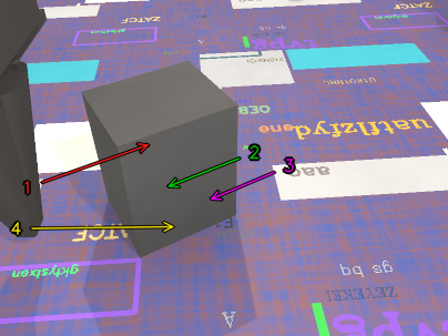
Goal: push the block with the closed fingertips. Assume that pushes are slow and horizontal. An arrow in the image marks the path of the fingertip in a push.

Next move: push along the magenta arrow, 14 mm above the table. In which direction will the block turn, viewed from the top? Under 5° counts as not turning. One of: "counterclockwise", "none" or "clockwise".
clockwise
